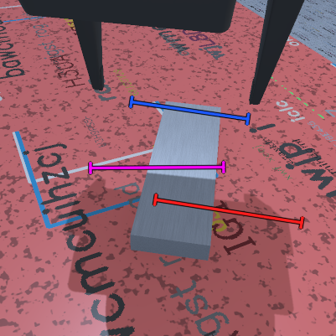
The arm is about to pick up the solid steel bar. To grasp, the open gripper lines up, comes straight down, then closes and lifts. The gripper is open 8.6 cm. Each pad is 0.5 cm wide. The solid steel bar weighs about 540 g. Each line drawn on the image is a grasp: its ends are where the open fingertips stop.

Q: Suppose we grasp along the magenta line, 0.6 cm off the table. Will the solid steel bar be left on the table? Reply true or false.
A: false
